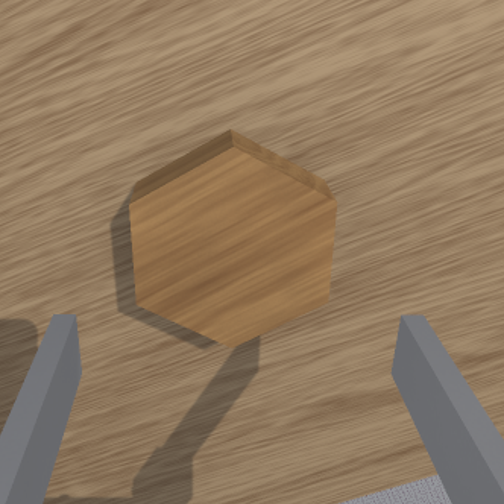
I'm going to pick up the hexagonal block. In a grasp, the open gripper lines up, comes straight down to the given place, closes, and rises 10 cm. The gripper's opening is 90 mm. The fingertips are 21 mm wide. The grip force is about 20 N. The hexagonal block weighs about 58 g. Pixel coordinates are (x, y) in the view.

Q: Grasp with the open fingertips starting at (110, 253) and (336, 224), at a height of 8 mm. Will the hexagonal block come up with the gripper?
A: Yes.
